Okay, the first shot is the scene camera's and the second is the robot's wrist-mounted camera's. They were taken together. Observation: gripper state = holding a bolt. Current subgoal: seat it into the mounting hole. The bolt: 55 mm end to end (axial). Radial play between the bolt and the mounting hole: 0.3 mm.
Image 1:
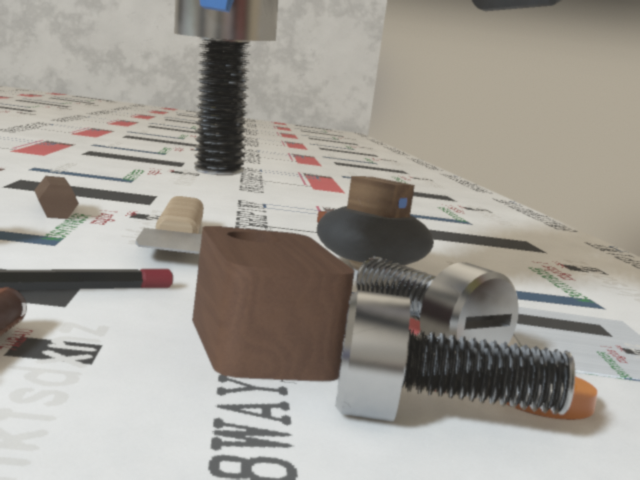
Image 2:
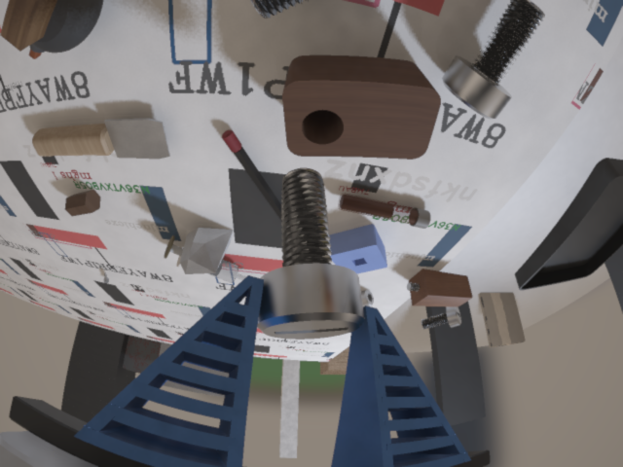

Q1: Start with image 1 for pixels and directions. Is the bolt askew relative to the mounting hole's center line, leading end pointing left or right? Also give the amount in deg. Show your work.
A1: Leading end at (219, 170)
30 mm back along its center line: (223, 73)
If it were straight, that would be at (230, 73)
The difference has a component of 6.5 px left
At about 3.32 px/mm, that's 6.5 / 3.32 = 2.0 mm
Its back end leans asin(2.0 / 30) = 4° that way, so its leading end points right
So: Right, 4°
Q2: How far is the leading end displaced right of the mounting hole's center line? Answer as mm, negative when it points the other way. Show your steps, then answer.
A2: Leading end at (219, 170), mounting hole at (253, 236)
Gap along the axis ≈ 18.5 mm
Pushed straight in, it lands at (212, 229)
Its miss has a component of 42.2 px left
Scale that way ≈ 3.22 px/mm
Offset = 42.2 / 3.22 = 13.1 mm
So: -13.1
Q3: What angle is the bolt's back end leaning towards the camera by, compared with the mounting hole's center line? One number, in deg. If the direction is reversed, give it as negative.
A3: +5
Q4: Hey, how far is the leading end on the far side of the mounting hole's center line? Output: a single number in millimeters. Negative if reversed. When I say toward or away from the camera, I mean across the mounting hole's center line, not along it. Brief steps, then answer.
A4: Image 1: leading end at (219, 170), mounting hole at (253, 236)
Image 2: leading end at (302, 181), mounting hole at (322, 127)
Let g be the gap along the axis, d the offset away from image 1's camera, and s the offset to the right in image 1
s ≈ -13.1 mm
In image 1 it looks 19.0 mm out along the axis: 0.99 g + 0.17 d = 19.0
In image 2 it looks -7.8 mm across the axis (right is positive): -0.98 d + 0.2 s = -7.8
Solving: g = 18.3 mm, d = 5.3 mm
So: +5.3
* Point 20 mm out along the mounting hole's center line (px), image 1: (261, 173)
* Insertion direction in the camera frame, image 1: [-0.13, 0.98, 0.15]
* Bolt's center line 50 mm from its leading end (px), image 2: (310, 314)
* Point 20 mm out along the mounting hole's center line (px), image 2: (323, 159)
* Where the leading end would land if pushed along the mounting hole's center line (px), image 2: (304, 151)
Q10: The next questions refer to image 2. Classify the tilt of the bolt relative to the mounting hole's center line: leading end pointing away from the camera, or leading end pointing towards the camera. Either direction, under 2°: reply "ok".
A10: Towards
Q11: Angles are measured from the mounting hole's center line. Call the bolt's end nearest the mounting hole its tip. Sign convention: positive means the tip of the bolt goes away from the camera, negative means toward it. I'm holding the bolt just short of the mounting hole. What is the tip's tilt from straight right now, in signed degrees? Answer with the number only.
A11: -4
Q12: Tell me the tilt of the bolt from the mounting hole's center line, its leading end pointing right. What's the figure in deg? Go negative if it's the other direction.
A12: -5
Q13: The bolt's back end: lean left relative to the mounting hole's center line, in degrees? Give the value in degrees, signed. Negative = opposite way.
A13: -5
